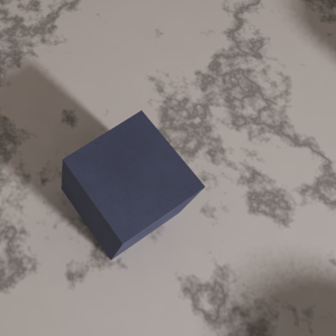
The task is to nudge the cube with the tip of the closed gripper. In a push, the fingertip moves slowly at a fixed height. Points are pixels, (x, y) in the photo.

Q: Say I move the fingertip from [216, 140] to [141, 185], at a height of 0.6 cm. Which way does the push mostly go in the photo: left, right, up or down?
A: left

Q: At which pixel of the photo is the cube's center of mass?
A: [125, 187]

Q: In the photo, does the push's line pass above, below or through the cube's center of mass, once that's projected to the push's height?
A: Through it

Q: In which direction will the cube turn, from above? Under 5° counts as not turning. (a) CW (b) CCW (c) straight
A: c
